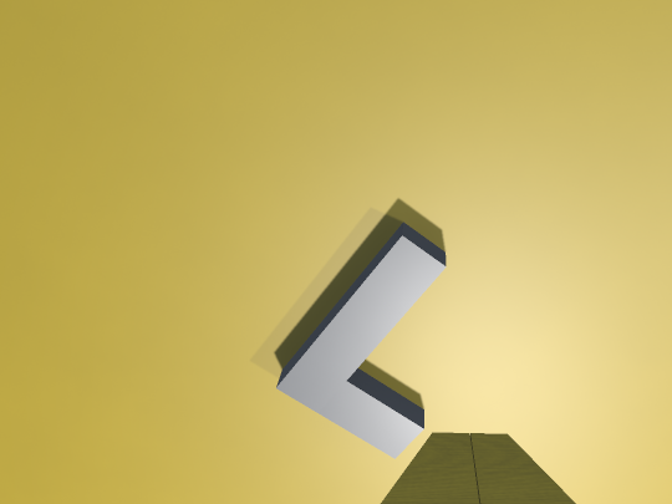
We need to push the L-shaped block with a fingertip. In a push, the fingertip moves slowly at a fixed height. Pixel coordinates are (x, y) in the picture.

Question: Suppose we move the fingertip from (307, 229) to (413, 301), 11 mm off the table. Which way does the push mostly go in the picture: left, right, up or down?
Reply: right

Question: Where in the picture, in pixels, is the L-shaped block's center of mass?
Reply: (363, 351)

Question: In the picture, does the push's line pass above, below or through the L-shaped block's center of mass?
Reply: Above it

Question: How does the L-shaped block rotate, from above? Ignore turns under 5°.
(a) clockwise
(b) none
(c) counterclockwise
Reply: a
